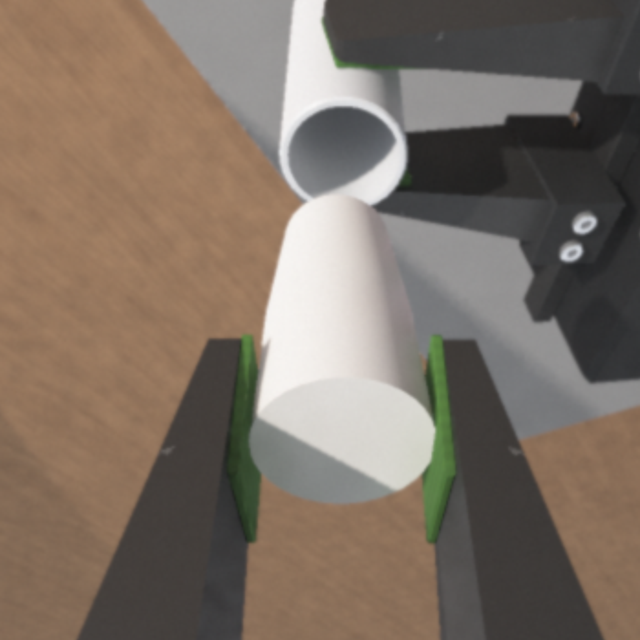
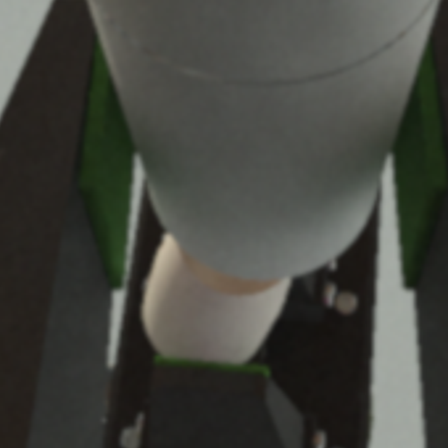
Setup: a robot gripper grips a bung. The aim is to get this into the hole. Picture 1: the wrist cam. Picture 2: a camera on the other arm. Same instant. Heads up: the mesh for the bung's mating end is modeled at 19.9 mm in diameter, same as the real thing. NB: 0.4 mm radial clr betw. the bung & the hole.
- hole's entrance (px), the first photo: [343, 159]
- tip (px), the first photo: [336, 242]
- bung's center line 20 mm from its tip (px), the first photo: [339, 320]
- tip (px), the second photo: [239, 233]
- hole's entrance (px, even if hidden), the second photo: [263, 168]
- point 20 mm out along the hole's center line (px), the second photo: [263, 227]
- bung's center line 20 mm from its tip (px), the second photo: [222, 274]
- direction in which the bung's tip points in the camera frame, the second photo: [0.15, -0.41, -0.90]
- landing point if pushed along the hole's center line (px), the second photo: [233, 156]
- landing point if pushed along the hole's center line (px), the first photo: [337, 143]
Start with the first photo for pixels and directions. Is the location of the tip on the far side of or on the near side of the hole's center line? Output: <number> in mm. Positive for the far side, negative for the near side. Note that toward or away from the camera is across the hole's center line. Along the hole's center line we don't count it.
-3
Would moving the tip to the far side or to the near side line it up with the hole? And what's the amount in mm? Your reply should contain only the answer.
3 mm to the far side
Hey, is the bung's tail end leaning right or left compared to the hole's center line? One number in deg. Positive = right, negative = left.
1
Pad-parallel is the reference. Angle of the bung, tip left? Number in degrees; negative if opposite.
1
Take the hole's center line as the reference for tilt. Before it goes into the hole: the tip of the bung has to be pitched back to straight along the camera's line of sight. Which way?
Toward the lens
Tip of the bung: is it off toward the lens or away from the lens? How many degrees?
Away from the lens, 9°
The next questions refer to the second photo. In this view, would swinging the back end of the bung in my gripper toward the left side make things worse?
Yes
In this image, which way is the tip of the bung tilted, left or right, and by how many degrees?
Right, 9 degrees
